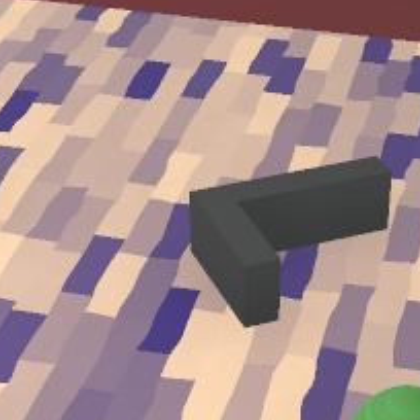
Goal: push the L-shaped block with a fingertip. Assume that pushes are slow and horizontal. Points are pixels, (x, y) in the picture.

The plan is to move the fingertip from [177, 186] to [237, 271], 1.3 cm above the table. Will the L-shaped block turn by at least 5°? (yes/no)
yes
